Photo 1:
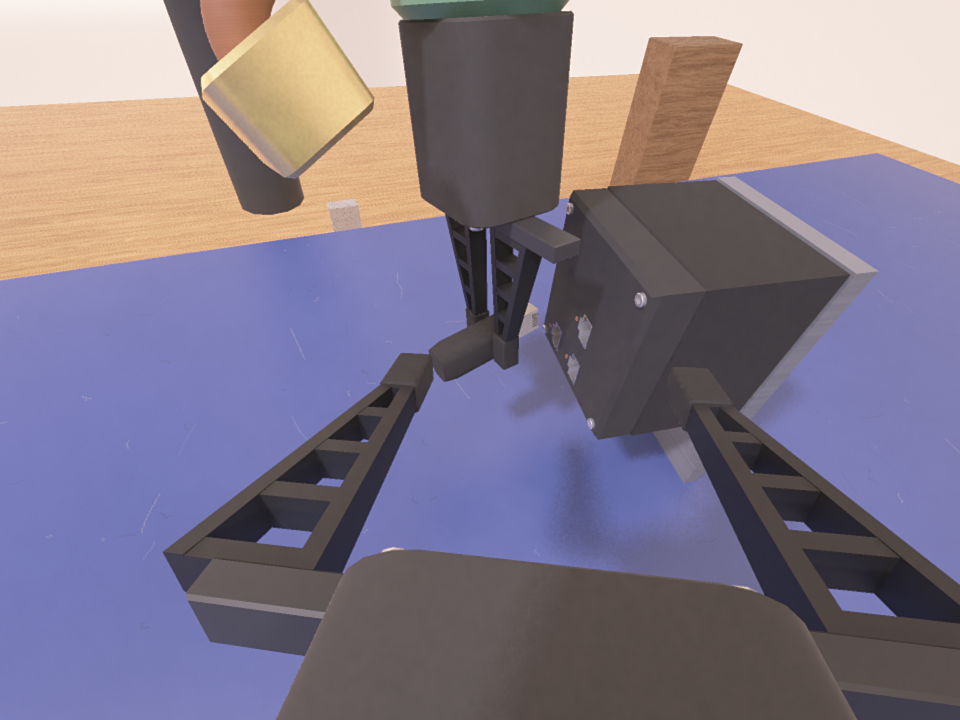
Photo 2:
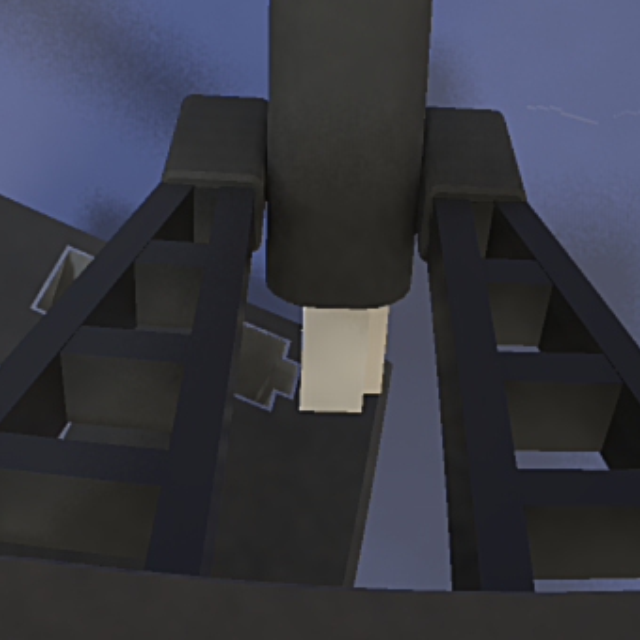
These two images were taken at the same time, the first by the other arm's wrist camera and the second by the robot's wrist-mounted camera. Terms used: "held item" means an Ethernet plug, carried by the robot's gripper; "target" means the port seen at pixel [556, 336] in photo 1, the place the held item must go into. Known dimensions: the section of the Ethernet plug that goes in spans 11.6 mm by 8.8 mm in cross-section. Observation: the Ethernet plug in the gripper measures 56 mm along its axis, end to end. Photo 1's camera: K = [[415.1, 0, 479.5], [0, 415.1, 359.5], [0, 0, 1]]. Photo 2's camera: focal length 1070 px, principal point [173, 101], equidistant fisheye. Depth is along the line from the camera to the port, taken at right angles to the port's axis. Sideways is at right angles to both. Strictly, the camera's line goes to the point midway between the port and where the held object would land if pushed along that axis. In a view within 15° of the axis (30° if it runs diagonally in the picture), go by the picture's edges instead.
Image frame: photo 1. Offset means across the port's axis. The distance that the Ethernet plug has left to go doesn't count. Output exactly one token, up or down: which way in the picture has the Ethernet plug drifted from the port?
up

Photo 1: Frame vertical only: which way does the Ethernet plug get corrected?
Toward the bottom

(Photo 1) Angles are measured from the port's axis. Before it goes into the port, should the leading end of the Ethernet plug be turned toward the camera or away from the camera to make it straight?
toward

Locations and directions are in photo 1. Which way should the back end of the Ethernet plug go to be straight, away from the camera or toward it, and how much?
Away from the camera, 11 degrees.

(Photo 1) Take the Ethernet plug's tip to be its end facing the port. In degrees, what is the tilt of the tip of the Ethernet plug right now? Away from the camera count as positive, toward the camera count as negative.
+11°

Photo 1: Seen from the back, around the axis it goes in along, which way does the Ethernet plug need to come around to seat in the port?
Clockwise

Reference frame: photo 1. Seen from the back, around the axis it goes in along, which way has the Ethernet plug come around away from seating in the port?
Counterclockwise

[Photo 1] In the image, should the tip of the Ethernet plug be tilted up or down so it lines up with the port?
down

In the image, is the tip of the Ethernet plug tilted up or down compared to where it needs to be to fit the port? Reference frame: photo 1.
up

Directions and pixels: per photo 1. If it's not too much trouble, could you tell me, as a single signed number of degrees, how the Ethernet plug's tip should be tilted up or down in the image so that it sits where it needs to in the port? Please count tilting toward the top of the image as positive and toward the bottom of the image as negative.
-19°
